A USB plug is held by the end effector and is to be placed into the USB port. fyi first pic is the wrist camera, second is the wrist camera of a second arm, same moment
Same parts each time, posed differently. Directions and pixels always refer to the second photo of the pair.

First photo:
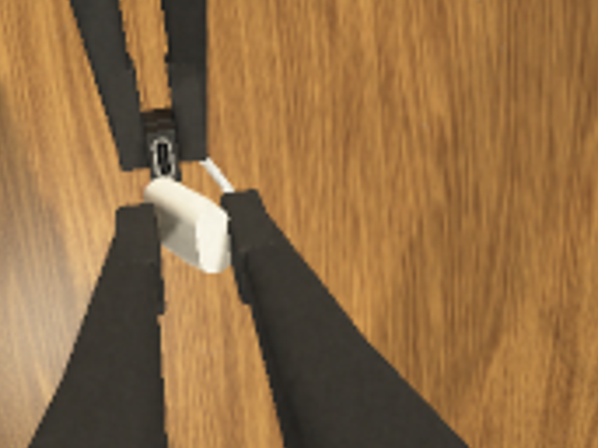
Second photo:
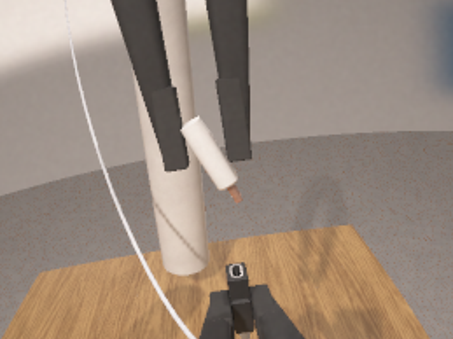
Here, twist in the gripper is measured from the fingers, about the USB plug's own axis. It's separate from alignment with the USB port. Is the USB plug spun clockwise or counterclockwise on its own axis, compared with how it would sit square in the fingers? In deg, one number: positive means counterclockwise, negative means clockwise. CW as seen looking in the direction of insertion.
1

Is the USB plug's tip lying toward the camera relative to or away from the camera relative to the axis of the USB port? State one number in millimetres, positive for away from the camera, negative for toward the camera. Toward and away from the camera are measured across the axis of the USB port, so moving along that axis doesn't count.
0.2

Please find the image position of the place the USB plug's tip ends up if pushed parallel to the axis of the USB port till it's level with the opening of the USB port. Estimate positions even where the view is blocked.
(247, 269)

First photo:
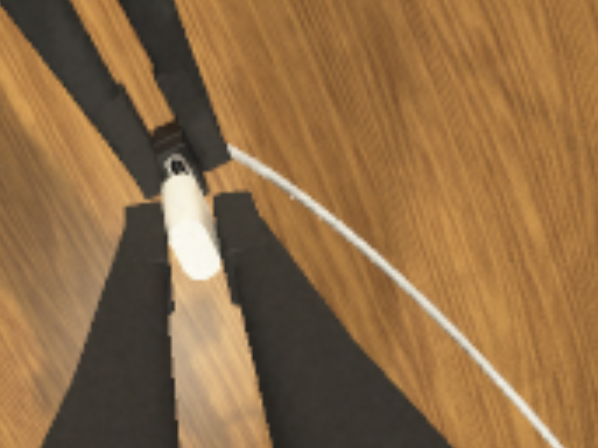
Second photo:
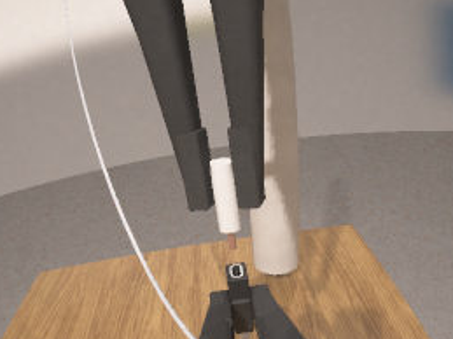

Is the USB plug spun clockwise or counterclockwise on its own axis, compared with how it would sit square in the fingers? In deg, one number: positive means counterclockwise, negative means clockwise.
19

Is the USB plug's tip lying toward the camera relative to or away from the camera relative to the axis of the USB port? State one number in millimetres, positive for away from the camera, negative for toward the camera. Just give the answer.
0.0

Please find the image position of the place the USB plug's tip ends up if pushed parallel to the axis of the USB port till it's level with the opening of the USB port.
(236, 270)
